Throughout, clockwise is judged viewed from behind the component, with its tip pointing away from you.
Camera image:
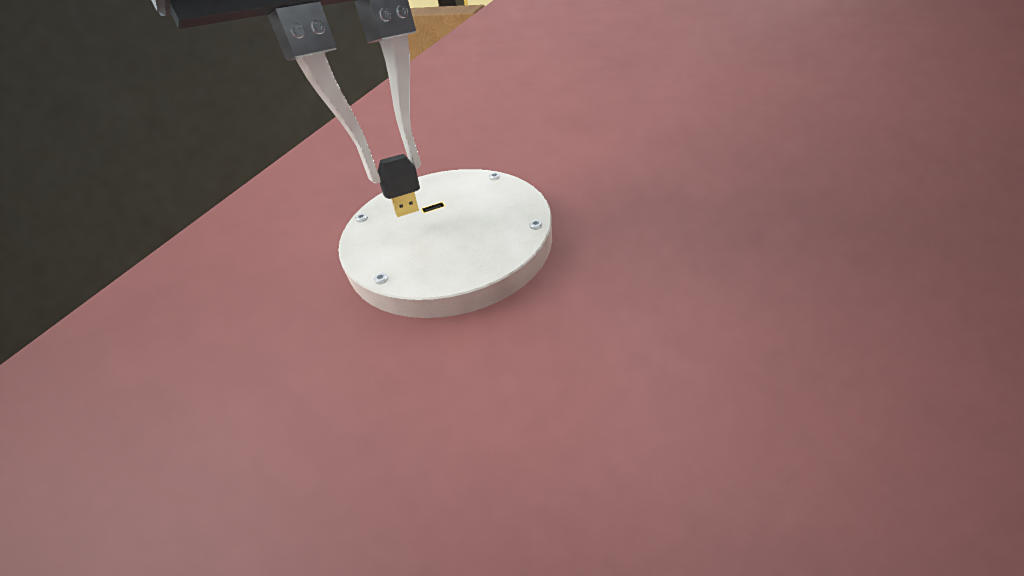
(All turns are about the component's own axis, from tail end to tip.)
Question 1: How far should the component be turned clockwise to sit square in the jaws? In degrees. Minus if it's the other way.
-9
